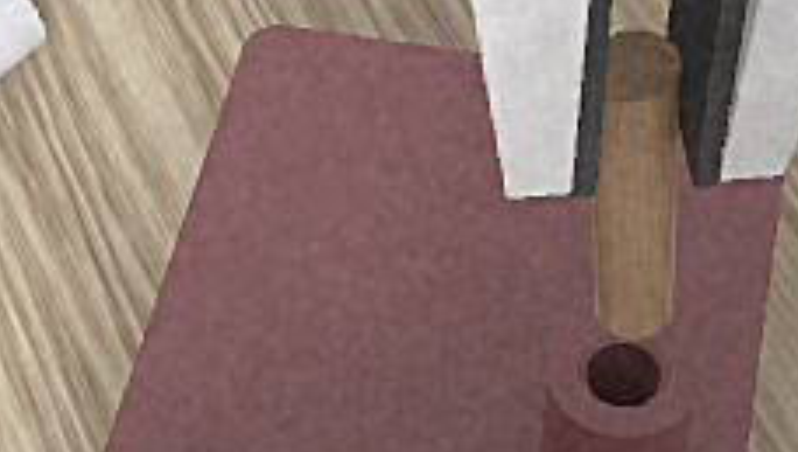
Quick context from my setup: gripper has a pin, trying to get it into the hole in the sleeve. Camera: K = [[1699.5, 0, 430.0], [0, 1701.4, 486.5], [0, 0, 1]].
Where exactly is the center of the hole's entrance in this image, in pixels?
[624, 370]

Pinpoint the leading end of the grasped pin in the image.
[634, 306]

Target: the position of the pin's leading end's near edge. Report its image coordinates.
[629, 338]

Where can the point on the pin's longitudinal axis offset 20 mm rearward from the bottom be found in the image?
[633, 190]

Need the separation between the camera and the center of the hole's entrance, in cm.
19.5 cm

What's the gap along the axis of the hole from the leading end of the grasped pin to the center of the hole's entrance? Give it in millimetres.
11.7 mm

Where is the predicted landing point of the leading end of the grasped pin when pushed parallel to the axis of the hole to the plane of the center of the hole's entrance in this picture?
[625, 365]

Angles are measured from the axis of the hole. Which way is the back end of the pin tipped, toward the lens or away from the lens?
Toward the lens

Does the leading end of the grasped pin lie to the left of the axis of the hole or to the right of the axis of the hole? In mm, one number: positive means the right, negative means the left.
0.1

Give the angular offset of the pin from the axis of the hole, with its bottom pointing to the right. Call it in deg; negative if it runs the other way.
5
